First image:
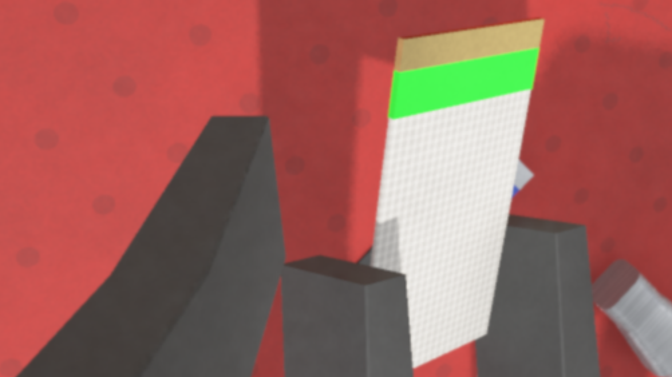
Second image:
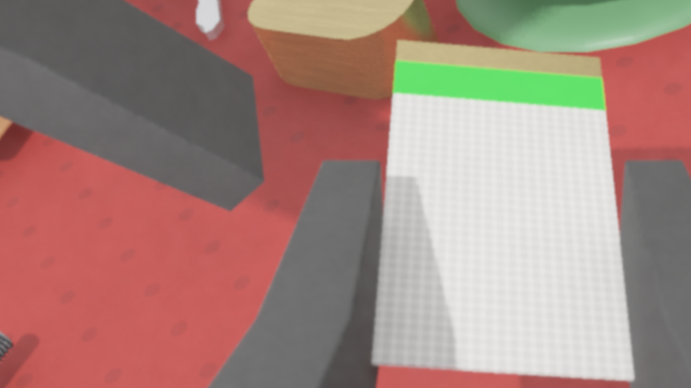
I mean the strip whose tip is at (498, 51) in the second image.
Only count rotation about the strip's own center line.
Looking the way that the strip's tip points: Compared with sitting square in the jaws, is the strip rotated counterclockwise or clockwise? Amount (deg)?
Clockwise, 7°
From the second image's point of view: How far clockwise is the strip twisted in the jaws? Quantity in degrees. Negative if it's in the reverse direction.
+7
